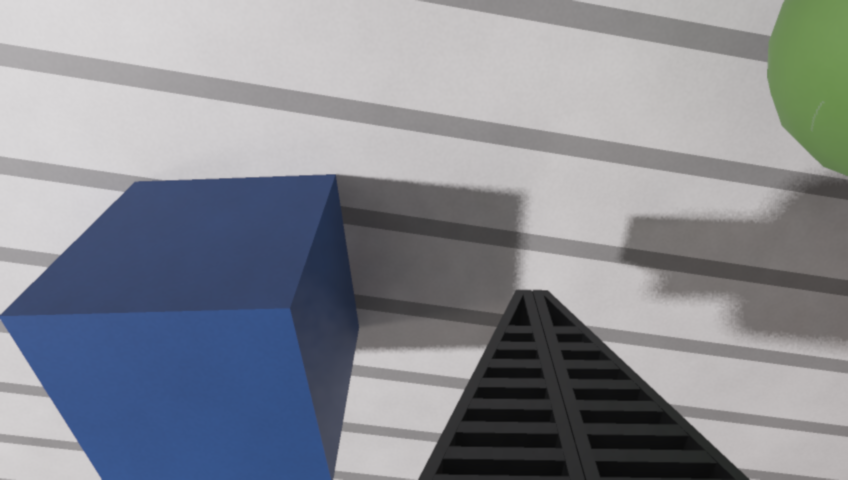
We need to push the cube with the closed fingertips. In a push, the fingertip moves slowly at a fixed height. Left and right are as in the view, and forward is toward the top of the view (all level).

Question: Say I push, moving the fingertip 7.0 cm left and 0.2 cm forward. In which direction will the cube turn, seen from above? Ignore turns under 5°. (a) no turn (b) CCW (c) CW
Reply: b

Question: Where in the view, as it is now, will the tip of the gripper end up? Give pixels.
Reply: [186, 305]

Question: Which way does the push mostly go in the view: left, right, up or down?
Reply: left
